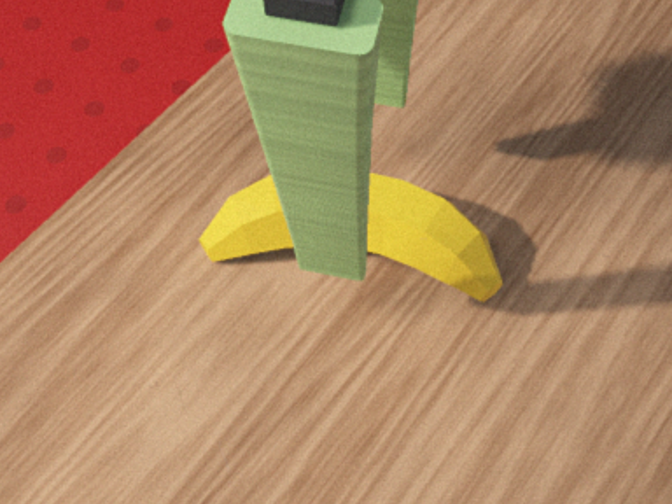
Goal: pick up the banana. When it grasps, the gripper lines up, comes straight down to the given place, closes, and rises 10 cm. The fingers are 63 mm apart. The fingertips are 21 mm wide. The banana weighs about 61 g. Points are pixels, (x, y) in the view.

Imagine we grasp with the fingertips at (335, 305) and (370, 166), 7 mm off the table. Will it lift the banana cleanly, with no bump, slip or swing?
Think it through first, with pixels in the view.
Way in: clear.
The fingers overlap it by 22 mm from their tips.
Width at the pads: 34 mm
Once gripped, the pads press on it about 5° from head-on.
Weight: about 61 g
Center of mass: (354, 221), 5 mm horizontally from the middle of where it's gripped
The pads can hold that.
Answer: Yes.
